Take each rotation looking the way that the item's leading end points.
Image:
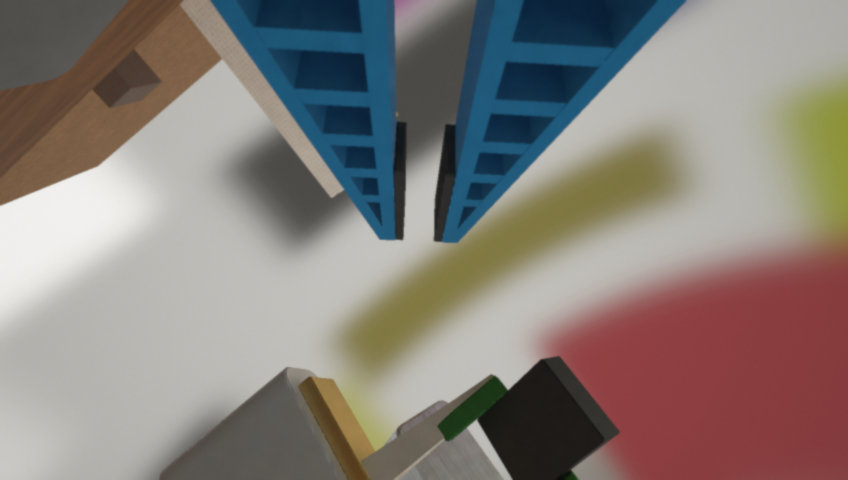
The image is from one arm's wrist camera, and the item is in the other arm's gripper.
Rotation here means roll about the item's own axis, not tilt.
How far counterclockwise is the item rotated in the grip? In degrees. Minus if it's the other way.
10.0
